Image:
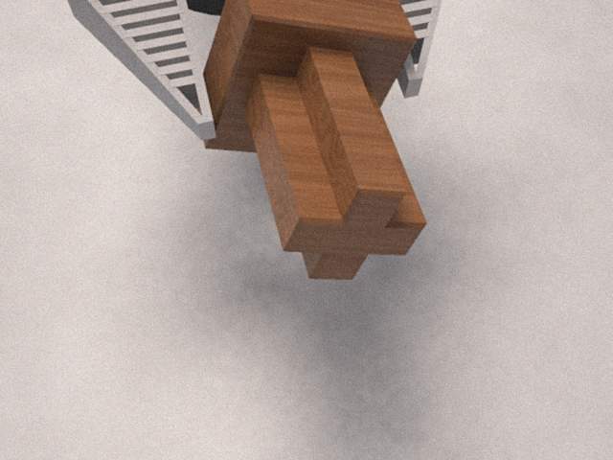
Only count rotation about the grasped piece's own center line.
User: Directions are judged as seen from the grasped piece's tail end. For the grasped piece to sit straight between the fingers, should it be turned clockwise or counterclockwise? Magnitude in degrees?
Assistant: clockwise, 23°
